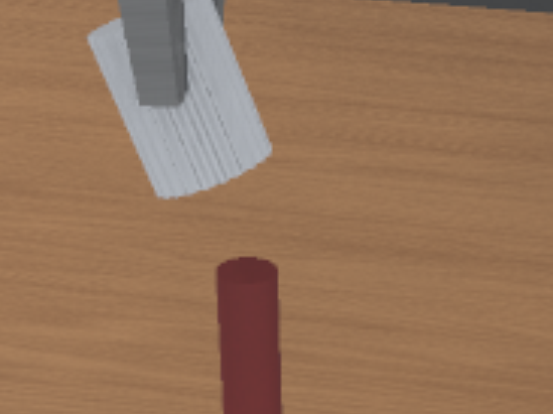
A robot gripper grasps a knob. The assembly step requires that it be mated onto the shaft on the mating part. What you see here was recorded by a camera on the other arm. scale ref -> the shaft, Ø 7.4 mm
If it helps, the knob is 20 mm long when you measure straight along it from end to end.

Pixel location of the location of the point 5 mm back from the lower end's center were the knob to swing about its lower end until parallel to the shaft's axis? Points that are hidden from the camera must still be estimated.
(212, 131)
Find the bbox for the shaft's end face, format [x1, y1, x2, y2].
[215, 257, 277, 284]
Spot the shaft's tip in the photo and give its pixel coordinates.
(246, 270)
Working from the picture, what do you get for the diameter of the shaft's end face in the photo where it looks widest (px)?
62
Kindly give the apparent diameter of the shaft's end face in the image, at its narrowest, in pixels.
27
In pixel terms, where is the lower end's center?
(214, 171)
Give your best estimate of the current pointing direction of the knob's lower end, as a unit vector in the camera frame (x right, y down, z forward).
[0.33, 0.85, 0.41]
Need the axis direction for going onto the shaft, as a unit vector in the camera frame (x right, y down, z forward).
[-0.02, 0.85, 0.52]
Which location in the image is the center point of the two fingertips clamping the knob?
(183, 69)
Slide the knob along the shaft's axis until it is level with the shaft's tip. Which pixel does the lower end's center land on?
(218, 253)
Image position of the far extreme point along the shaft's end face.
(245, 257)
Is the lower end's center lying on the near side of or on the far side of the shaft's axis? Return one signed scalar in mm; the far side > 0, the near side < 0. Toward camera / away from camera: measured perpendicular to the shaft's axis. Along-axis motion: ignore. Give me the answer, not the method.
5.0
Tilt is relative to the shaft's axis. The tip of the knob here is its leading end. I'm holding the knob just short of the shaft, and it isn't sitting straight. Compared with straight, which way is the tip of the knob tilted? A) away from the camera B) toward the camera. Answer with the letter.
B
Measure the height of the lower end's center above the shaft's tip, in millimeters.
10.6
